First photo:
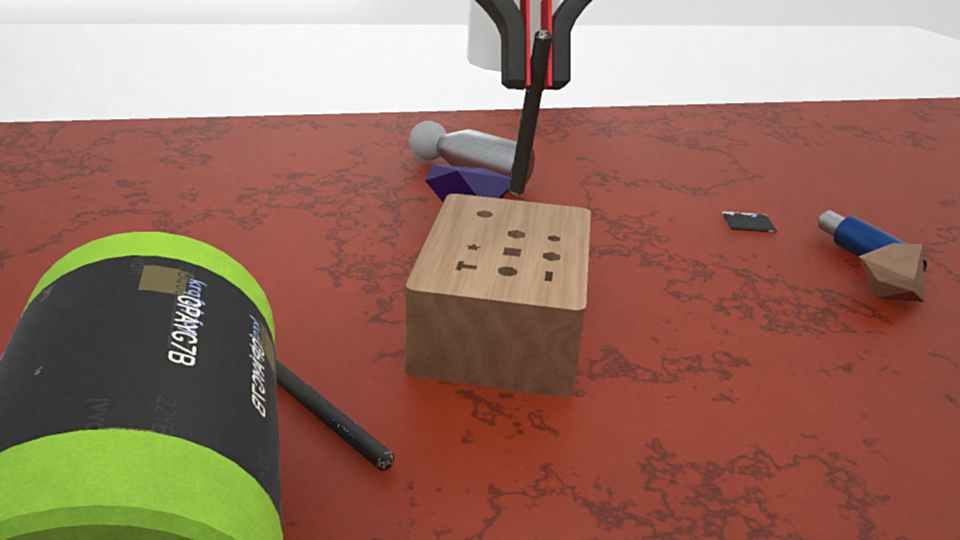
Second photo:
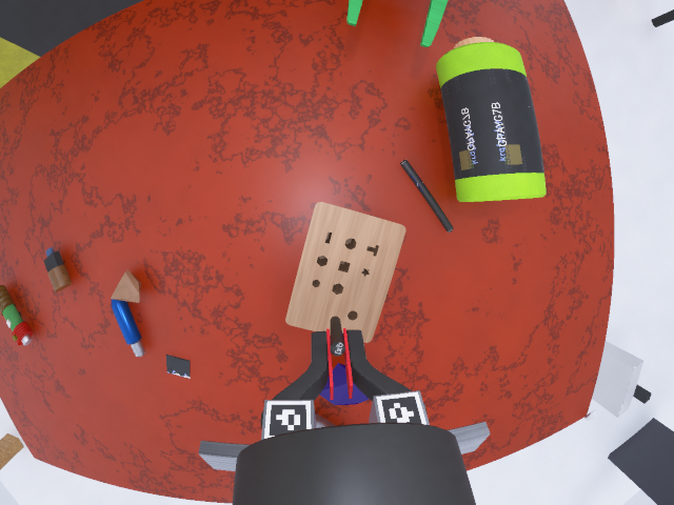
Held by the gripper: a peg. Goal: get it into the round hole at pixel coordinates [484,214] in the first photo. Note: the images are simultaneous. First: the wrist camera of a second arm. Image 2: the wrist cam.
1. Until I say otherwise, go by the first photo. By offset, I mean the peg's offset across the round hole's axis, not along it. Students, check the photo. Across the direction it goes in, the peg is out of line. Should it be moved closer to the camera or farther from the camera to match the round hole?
Closer
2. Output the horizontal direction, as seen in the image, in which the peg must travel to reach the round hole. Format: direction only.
left
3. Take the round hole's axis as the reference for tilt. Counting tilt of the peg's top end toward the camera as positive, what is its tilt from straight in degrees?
10°
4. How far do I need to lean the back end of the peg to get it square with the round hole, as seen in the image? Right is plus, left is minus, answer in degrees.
-4°
